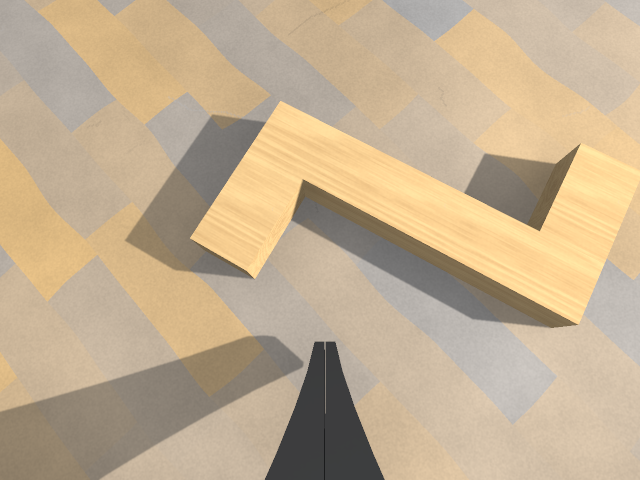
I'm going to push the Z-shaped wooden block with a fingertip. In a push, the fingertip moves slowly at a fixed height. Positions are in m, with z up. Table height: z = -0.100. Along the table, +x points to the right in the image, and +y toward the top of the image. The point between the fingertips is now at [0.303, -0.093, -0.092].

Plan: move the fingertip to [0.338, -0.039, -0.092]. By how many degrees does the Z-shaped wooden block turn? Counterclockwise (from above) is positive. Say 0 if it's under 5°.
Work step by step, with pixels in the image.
The push goes from [325, 353] to [440, 172].
In the image, it goes mostly up.
The center of mass is at [413, 212].
The push's line passes through the center of mass.
Pushing up, through the center of mass, slides it with almost no turn.
Answer: 0
